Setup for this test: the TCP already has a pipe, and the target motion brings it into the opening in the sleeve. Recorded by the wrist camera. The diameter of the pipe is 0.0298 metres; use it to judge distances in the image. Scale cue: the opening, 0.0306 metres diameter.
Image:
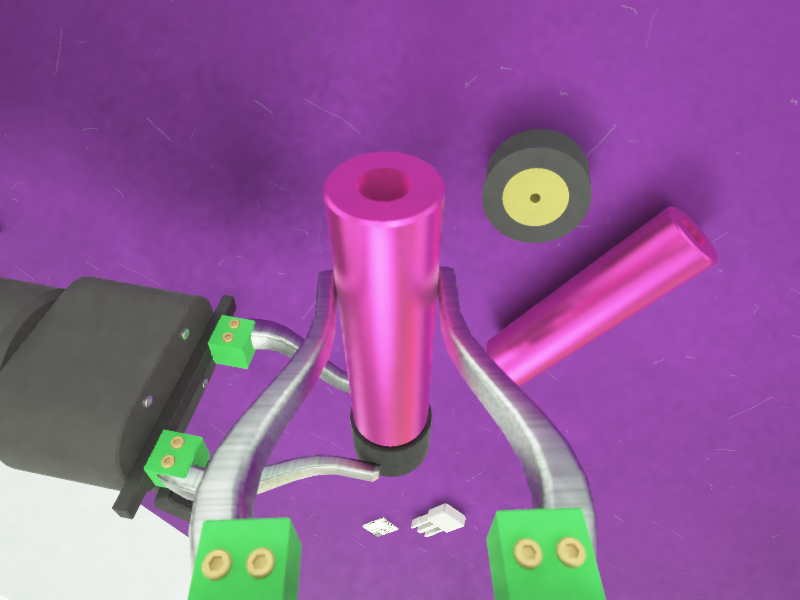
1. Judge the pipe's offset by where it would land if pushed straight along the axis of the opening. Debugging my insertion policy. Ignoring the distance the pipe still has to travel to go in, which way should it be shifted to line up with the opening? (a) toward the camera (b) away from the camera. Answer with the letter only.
b
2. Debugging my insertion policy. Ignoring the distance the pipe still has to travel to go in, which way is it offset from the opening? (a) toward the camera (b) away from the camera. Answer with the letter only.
a
